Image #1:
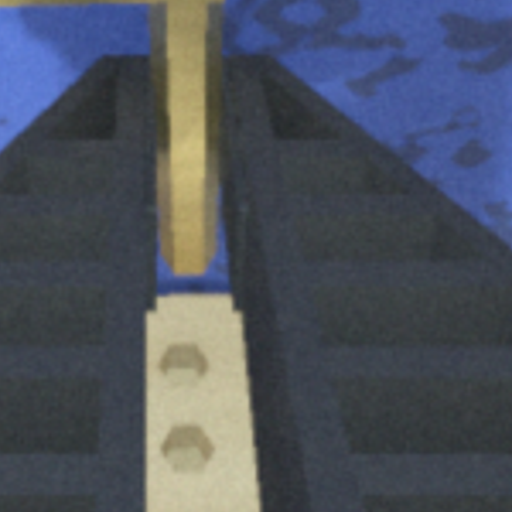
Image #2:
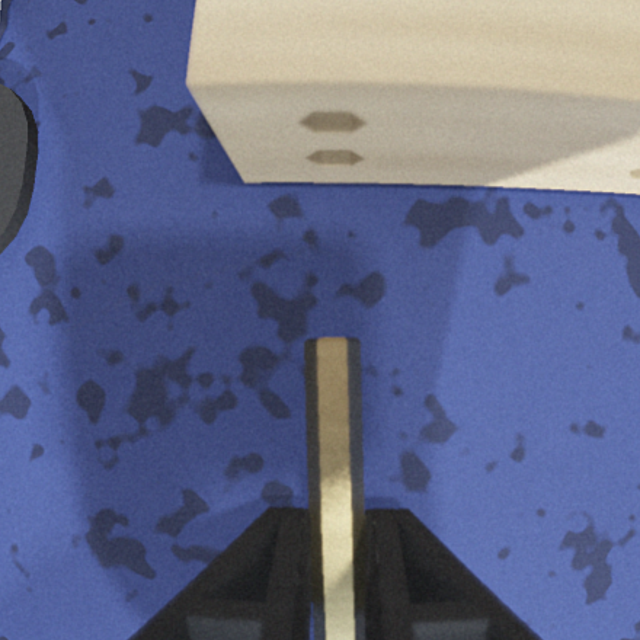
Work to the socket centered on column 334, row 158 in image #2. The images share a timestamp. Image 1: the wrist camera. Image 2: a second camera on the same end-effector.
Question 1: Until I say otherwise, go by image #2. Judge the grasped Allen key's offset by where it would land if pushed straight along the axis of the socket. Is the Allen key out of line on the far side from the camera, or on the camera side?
On the far side from the camera, 4.0 mm.

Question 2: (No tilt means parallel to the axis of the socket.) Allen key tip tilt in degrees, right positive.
-2

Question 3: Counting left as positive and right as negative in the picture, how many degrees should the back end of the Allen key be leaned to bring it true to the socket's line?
2°
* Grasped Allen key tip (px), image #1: (188, 255)
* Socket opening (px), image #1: (183, 364)
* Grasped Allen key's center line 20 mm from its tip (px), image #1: (186, 139)
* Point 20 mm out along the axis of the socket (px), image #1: (189, 276)
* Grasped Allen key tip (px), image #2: (332, 338)
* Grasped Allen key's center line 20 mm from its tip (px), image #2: (337, 536)
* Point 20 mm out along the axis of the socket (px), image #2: (331, 369)
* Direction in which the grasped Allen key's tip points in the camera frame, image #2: [-0.02, -0.99, 0.11]
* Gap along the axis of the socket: 17.0 mm
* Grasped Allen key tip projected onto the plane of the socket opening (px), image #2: (334, 170)
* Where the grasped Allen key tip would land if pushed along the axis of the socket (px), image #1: (183, 331)
